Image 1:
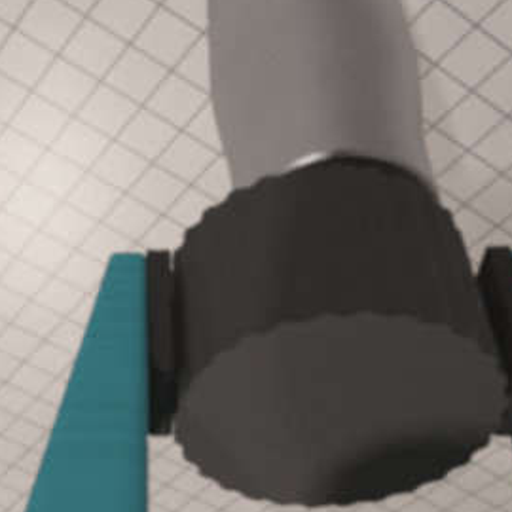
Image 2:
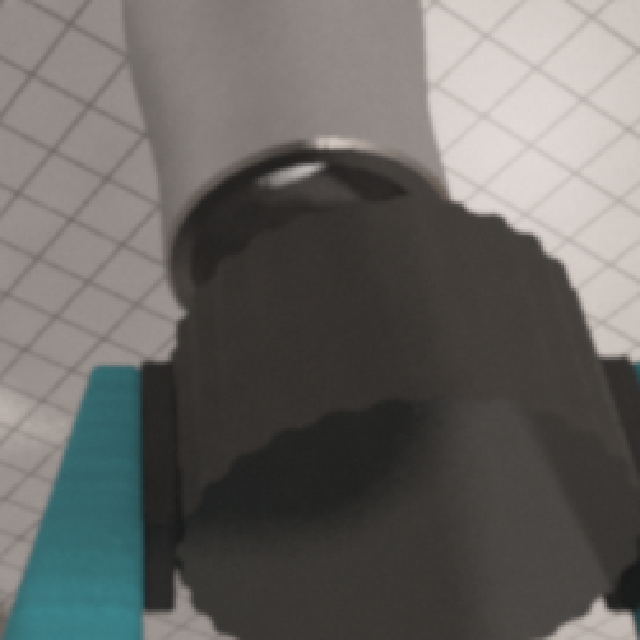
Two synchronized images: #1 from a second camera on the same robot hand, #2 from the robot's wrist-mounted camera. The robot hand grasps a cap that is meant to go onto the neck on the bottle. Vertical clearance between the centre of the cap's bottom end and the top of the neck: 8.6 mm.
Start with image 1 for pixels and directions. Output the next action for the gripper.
Tilt the cap's back end 4° toward the camera, pivoting on its leading end. Move the cap 3 mm right and 3 mm away from the camera. Then guide it straight on.
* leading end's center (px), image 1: (312, 277)
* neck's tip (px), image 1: (338, 235)
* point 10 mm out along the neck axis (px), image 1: (349, 301)
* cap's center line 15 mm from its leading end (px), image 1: (332, 397)
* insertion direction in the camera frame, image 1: [0.07, -0.71, 0.71]
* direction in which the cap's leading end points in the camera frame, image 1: [0.04, -0.75, 0.66]
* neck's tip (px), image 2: (309, 258)
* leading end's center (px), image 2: (371, 358)
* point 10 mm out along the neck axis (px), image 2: (325, 357)
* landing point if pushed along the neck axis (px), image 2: (355, 274)
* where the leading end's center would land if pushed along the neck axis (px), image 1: (305, 222)
